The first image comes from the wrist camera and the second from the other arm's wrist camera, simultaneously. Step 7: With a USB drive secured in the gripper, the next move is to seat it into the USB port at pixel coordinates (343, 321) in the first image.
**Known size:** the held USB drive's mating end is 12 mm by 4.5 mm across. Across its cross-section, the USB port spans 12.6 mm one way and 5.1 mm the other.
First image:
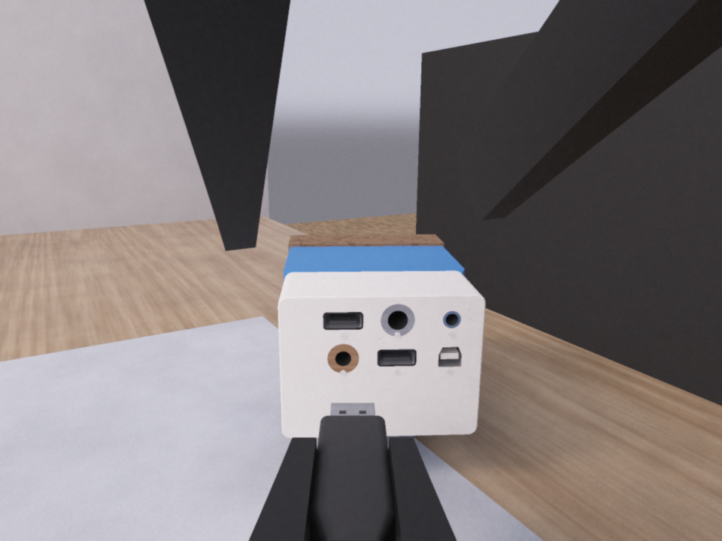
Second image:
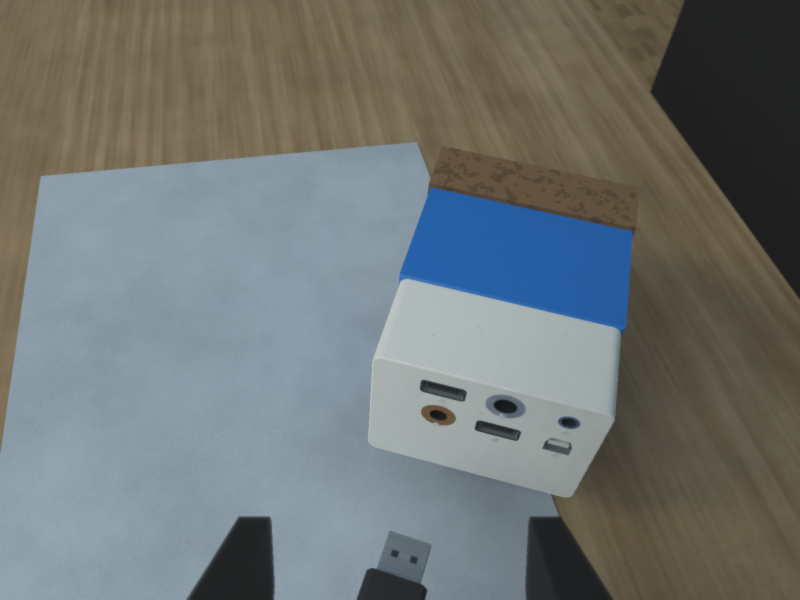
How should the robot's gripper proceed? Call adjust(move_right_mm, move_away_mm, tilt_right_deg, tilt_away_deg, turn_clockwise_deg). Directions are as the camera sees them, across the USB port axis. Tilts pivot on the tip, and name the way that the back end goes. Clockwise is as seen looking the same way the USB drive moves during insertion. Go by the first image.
adjust(-0.4, -10.5, 3, 1, 0)
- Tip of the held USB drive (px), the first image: (352, 409)
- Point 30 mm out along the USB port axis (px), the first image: (346, 355)
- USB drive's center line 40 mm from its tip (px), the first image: (352, 504)
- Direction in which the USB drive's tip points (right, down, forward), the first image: [0.00, -0.24, 0.97]
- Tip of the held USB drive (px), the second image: (409, 540)
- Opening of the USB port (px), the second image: (443, 390)
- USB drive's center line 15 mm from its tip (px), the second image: (393, 593)
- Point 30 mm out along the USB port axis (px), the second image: (419, 479)
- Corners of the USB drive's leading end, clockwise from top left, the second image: (389, 529), (431, 543), (430, 550), (388, 536)
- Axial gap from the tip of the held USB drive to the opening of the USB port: 42.9 mm
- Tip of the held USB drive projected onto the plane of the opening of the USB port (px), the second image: (443, 410)
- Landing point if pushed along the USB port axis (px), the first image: (347, 348)
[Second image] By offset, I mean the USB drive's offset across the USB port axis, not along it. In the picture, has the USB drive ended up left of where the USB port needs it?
No
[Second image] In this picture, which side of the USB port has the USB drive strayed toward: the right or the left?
It has strayed toward the right.
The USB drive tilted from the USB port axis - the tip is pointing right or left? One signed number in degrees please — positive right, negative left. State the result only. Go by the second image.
3
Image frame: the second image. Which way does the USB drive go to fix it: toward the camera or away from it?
Toward the camera, 10.4 mm.
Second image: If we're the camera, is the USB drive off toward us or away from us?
away from us
